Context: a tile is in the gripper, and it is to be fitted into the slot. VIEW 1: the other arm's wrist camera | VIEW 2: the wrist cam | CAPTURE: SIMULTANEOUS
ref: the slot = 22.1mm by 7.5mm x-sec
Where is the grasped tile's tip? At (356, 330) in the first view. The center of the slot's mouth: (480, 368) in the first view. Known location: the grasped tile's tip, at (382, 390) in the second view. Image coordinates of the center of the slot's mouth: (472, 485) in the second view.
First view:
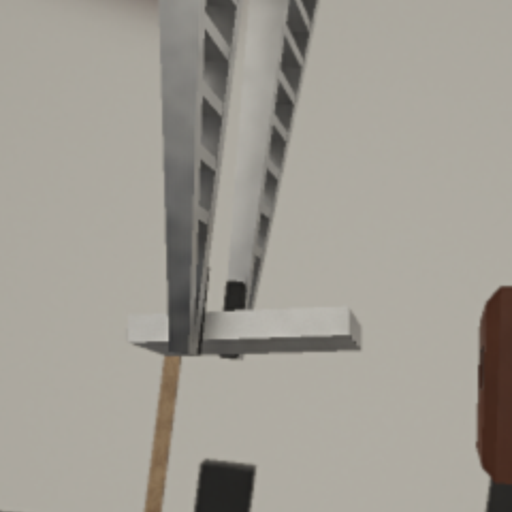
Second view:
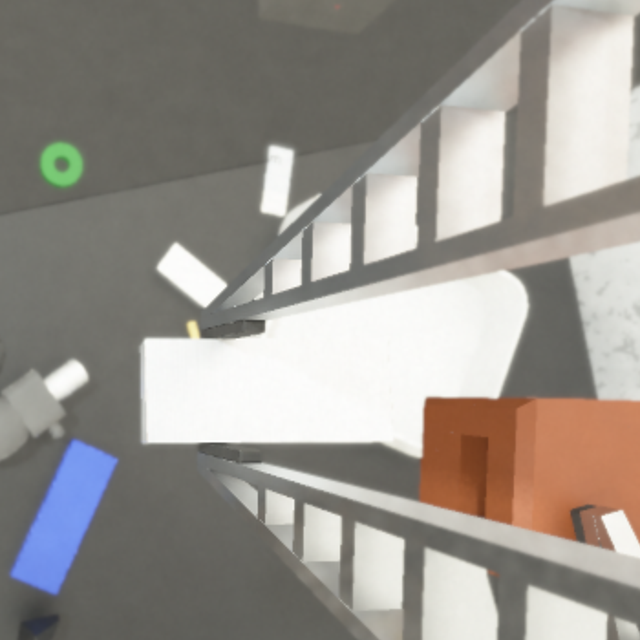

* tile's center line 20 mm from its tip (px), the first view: (268, 333)
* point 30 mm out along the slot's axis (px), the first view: (323, 366)
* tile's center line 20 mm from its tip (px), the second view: (284, 391)
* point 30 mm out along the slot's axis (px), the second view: (341, 484)
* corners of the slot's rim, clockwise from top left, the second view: (461, 434), (488, 437), (484, 539), (457, 530)
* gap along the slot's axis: 27.1 mm
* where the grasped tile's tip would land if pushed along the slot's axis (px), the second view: (509, 393)
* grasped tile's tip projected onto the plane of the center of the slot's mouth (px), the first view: (478, 331)
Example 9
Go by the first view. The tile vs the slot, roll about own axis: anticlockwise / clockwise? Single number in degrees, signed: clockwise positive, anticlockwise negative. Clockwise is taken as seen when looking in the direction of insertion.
-6
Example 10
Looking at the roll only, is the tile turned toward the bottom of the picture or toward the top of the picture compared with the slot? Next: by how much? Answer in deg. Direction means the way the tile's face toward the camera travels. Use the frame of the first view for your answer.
6° up
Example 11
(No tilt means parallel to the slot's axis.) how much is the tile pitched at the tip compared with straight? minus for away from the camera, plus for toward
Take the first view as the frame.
-2°
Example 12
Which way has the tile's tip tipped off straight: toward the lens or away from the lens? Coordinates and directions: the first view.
Away from the lens, by 2°.
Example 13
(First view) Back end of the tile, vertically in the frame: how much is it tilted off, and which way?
3°, down
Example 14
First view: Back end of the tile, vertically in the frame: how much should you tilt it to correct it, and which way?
3°, up
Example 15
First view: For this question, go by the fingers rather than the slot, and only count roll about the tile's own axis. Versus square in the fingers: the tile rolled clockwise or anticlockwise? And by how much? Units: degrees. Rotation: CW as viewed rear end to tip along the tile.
6° anticlockwise
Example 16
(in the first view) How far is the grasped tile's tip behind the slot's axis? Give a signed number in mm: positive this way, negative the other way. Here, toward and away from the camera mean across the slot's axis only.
21.1
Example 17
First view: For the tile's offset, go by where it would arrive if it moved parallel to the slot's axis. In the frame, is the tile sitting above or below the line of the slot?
Above
